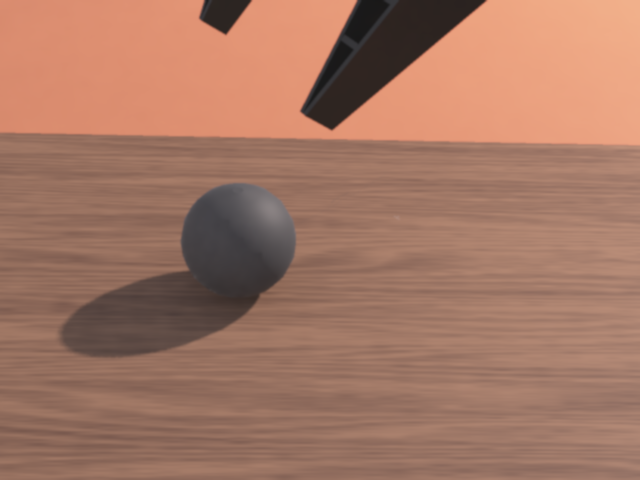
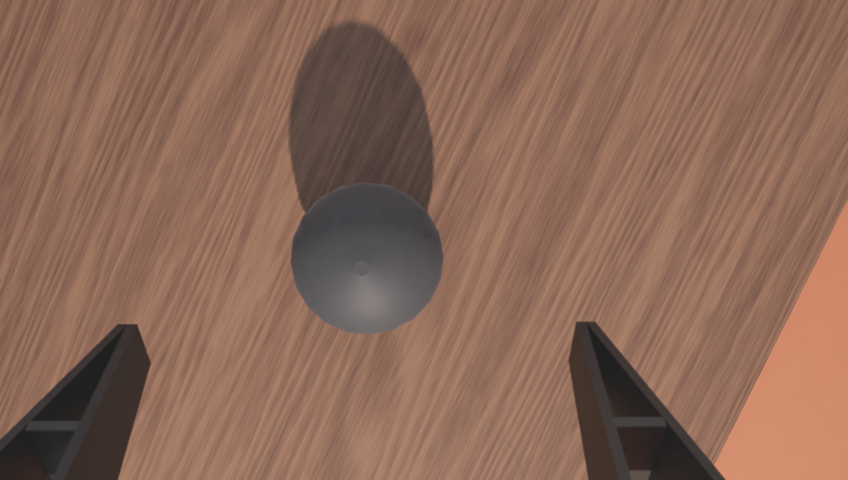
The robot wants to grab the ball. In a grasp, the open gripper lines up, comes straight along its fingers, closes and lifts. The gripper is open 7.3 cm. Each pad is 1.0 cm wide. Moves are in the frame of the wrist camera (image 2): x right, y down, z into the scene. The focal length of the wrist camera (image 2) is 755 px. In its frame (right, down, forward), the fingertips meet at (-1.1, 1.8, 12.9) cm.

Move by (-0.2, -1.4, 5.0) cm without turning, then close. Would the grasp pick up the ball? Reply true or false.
true

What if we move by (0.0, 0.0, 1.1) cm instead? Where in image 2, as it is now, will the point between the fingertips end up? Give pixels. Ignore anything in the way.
(364, 334)

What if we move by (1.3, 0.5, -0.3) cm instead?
(433, 375)

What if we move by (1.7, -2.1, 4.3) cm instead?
(450, 226)
